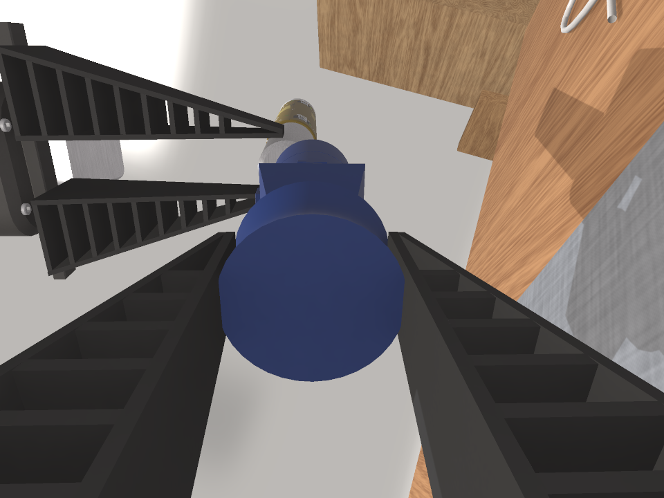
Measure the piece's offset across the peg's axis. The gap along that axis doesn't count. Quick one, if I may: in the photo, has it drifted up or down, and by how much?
Up, 1 mm
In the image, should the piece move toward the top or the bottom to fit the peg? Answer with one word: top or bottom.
bottom
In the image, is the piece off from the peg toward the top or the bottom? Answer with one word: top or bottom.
top
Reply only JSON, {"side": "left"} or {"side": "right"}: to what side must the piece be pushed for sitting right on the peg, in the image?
{"side": "left"}
